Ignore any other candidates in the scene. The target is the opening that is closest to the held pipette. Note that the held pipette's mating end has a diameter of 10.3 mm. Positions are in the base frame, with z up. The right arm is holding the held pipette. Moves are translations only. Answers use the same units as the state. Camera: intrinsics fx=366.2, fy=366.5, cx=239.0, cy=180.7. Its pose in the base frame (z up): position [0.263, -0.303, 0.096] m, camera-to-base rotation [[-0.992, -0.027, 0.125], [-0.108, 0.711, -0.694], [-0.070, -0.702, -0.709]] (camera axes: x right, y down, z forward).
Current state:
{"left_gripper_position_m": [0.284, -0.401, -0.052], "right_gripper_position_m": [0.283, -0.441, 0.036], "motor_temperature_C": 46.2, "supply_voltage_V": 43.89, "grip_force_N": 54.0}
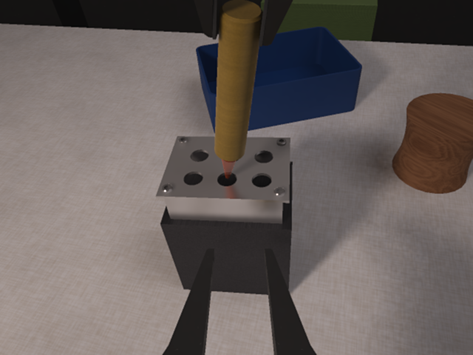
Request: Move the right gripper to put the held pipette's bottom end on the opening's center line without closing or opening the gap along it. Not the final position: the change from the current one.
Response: [0.000, 0.001, 0.000]
